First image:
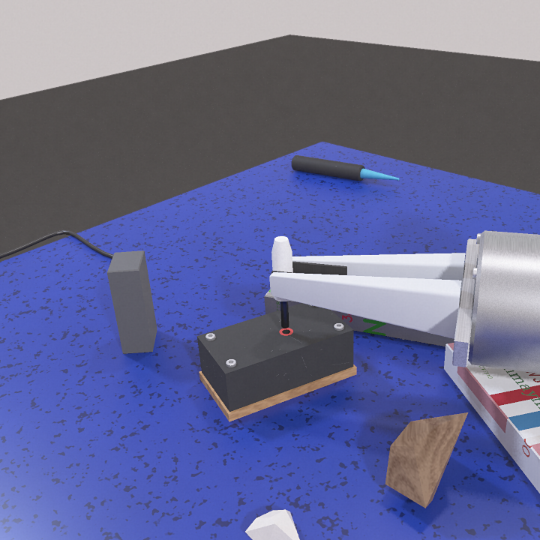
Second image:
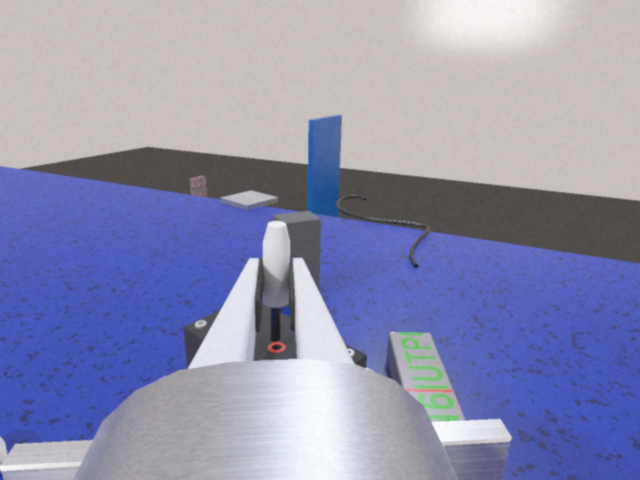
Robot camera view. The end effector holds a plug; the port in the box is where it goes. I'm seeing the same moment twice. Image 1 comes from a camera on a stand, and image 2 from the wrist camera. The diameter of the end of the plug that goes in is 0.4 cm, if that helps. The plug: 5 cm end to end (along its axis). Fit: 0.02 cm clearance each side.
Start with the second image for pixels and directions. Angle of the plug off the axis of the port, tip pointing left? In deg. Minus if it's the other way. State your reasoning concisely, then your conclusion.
Tip at (275, 340)
30 mm back along its center line: (276, 273)
If it were straight, that would be at (274, 273)
The difference has a component of 2.0 px right
At about 2.63 px/mm, that's 2.0 / 2.63 = 0.8 mm
Its upper end leans asin(0.8 / 30) = 2° that way, so its tip points left
So: 2

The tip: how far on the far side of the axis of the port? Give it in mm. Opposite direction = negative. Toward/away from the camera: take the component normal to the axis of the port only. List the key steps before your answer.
The second image: tip at (275, 340), port at (276, 347)
The first image: tip at (285, 327), port at (286, 331)
Let g be the gap along the axis, d the offset away from the second image's camera, and s the offset to the right in the second image
s ≈ -0.5 mm
In the second image it looks 2.7 mm out along the axis: 0.83 g + 0.56 d = 2.7
In the first image it looks -0.4 mm across the axis (right is positive): -0.96 d + 0.29 s = -0.4
Solving: g = 3.1 mm, d = 0.3 mm
So: 0.3
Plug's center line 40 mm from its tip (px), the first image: (282, 257)
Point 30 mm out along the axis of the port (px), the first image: (283, 281)
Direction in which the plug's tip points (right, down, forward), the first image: [0.05, 0.89, 0.45]
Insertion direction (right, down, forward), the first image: [0.06, 0.88, 0.47]
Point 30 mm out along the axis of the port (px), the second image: (275, 281)
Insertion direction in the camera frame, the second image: [-0.03, 0.93, 0.36]
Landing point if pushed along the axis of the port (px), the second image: (275, 347)
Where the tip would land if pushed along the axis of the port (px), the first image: (285, 332)
